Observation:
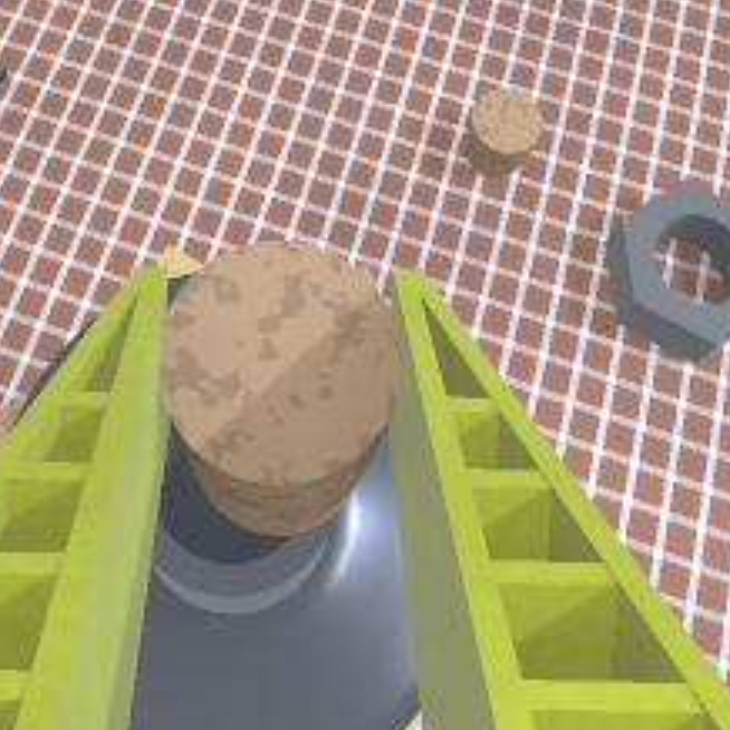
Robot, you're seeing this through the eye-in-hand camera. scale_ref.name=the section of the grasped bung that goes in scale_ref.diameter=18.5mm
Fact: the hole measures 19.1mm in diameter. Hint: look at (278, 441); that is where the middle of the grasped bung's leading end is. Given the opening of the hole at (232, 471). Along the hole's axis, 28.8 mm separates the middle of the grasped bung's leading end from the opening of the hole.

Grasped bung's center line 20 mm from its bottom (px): (279, 368)
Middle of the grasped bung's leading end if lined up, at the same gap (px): (227, 419)
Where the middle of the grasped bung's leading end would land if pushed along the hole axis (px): (274, 490)
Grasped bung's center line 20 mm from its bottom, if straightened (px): (282, 394)
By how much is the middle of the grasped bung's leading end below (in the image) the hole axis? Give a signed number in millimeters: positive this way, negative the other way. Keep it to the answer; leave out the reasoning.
+2.0
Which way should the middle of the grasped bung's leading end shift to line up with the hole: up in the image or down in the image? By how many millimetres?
Up, 2.0 mm
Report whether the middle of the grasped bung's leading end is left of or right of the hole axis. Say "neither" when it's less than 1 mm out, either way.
Right
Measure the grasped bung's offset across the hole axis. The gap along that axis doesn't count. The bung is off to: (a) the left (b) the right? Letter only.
b
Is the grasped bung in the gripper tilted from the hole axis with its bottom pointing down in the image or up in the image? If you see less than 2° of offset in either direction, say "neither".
Down
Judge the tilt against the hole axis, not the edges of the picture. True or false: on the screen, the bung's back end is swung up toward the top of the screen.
True
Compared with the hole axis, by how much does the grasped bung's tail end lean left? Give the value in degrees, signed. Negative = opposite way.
+1
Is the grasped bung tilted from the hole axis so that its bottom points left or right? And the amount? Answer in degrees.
Right, 1°
